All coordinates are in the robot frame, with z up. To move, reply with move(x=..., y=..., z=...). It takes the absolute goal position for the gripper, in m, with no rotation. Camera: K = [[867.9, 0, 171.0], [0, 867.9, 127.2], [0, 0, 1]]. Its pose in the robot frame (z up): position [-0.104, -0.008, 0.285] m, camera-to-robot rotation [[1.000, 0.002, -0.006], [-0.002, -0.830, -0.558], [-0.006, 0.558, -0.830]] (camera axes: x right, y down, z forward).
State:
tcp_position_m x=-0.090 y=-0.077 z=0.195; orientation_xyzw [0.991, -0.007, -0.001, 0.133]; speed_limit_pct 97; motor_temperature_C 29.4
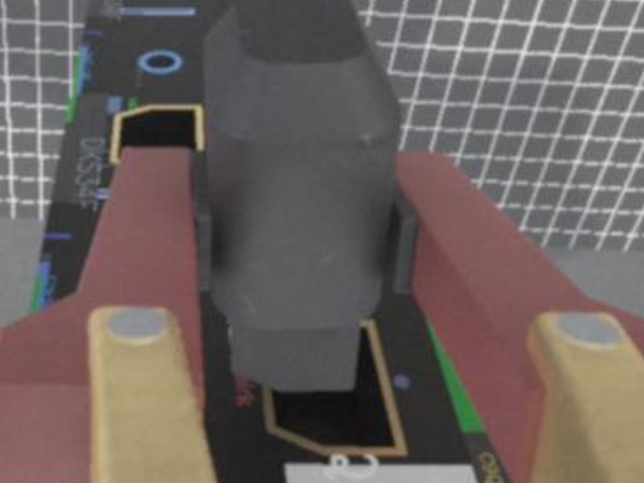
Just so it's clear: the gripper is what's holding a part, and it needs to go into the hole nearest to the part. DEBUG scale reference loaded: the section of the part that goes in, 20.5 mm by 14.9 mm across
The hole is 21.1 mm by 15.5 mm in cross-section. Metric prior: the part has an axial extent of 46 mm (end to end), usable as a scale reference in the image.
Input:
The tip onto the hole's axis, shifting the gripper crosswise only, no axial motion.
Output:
move(x=-0.084, y=-0.077, z=0.196)
